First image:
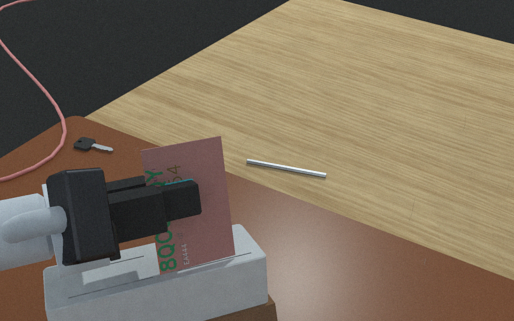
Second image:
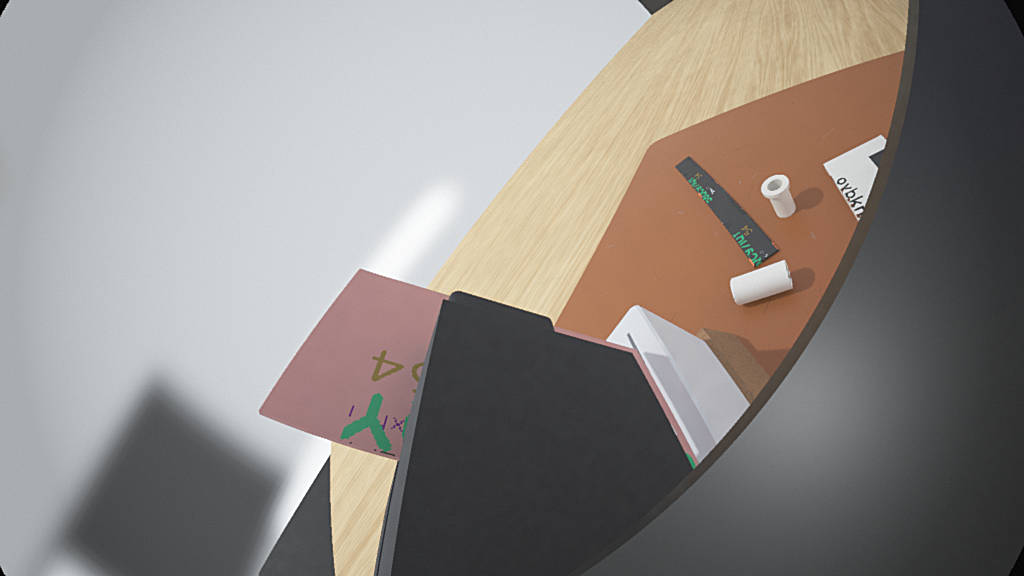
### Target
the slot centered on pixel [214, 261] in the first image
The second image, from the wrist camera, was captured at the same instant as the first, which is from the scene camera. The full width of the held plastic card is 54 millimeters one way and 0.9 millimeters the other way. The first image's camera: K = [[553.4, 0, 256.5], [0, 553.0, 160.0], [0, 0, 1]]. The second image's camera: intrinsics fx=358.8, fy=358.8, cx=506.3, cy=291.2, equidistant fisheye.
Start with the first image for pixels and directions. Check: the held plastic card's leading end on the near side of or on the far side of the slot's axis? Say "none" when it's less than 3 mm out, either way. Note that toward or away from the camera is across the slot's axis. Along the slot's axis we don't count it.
near side
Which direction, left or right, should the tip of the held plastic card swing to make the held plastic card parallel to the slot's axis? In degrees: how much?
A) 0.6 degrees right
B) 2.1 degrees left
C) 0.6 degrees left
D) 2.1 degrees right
B
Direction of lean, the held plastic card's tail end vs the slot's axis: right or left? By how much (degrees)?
2.1 degrees left
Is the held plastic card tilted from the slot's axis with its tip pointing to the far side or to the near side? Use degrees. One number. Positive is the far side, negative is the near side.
-7.5
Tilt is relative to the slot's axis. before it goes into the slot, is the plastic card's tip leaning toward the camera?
yes
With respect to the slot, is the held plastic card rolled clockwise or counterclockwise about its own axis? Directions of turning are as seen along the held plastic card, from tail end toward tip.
counterclockwise
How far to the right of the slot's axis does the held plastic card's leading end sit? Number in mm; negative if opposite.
-11.2
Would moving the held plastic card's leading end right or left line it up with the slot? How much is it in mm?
11.2 mm right
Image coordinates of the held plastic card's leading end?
(198, 264)
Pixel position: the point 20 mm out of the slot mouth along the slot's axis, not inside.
(212, 236)
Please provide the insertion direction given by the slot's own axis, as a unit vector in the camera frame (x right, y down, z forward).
[0.05, 0.93, 0.36]
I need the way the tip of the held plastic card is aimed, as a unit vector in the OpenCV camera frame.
[0.10, 0.96, 0.24]
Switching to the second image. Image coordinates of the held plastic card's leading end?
(669, 409)
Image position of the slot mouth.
(654, 386)
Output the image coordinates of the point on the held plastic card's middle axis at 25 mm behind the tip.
(589, 394)
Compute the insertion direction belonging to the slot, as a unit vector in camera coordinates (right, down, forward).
[0.88, 0.40, 0.25]
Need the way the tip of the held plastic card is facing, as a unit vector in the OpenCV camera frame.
[0.94, 0.29, 0.19]
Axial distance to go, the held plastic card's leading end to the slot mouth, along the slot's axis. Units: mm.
2.2 mm
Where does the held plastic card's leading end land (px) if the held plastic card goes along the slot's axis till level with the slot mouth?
(674, 411)
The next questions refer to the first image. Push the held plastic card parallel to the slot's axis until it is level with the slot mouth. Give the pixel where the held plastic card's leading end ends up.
(198, 267)
